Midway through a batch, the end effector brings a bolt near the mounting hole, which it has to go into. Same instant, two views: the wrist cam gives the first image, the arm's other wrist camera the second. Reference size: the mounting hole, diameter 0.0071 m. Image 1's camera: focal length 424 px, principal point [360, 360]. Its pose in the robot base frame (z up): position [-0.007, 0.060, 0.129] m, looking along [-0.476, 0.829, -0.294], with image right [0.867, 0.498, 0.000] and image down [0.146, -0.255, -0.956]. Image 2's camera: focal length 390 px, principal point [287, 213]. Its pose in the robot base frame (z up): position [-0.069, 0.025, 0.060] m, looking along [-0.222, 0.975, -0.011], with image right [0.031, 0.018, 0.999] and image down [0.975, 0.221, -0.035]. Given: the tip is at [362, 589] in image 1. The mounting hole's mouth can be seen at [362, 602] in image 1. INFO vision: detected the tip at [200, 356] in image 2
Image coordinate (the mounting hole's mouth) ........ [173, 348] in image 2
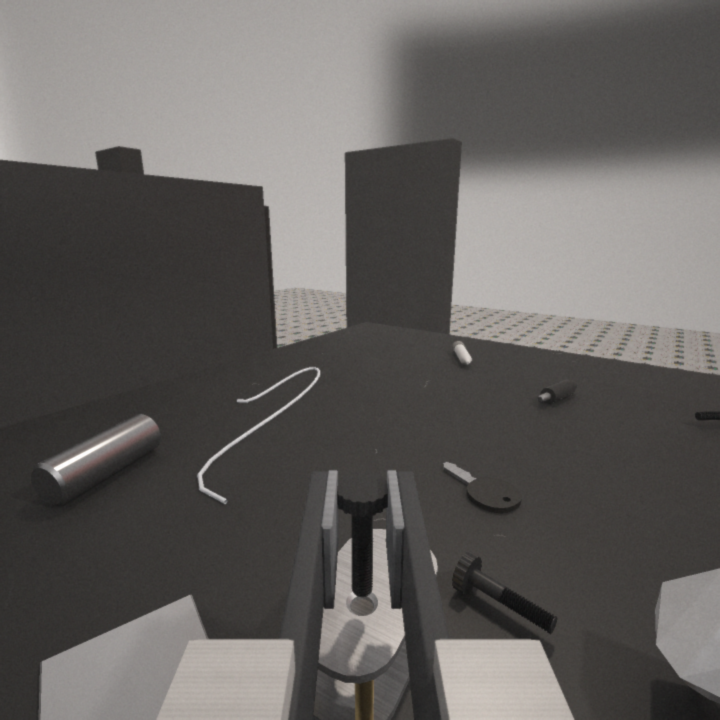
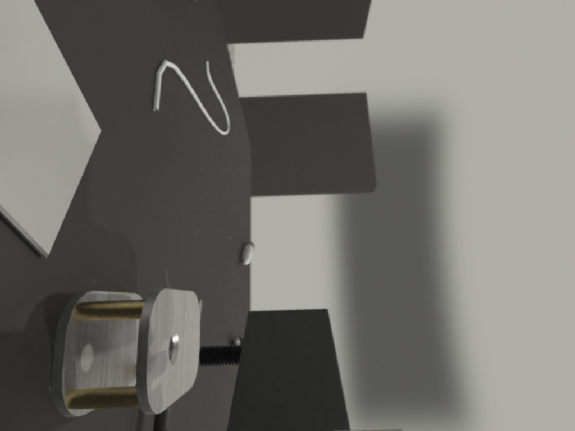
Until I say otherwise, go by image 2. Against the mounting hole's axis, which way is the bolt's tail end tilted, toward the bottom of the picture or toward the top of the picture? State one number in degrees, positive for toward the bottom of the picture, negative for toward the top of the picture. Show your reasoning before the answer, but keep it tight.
Tip at [200, 356]
10 mm back along its center line: [235, 355]
If it were straight, that would be at [235, 355]
The difference has a component of 0.0 px toward the bottom of the picture
At about 3.7 px/mm, that's 0.0 / 3.7 = 0.0 mm
Its tail end leans asin(0.0 / 10) = 0° that way
So: 0
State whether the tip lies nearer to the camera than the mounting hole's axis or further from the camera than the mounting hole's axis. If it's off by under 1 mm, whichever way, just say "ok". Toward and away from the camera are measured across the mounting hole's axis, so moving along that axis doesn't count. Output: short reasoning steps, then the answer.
Image 2: tip at [200, 356], mounting hole at [173, 348]
Image 1: tip at [362, 589], mounting hole at [362, 602]
Let g be the gap along the axis, d the offset away from image 2's camera, and s the offset downward in image 2
s ≈ 2.4 mm
In image 2 it looks 7.6 mm out along the axis: 0.96 g + 0.29 d = 7.6
In image 1 it looks 0.0 mm across the axis (right is positive): 0.59 d + 0.81 s = 0.0
Solving: g = 8.9 mm, d = -3.3 mm
So: Nearer
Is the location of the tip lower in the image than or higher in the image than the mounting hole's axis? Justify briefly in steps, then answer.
Tip at [200, 356], mounting hole at [173, 348]
Gap along the axis ≈ 9.0 mm
Pushed straight in, it lands at [169, 357]
Its miss has a component of 8.7 px toward the bottom of the picture
Scale that way ≈ 3.63 px/mm
Offset = 8.7 / 3.63 = 2.4 mm
So: Lower
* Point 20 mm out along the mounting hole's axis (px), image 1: [362, 546]
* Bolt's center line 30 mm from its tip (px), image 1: [362, 497]
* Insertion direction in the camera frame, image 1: [0.00, 0.96, 0.29]
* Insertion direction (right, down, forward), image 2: [-1.00, 0.03, 0.01]
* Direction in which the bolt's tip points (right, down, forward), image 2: [-1.00, 0.03, 0.01]
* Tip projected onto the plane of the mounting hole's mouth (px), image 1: [362, 614]
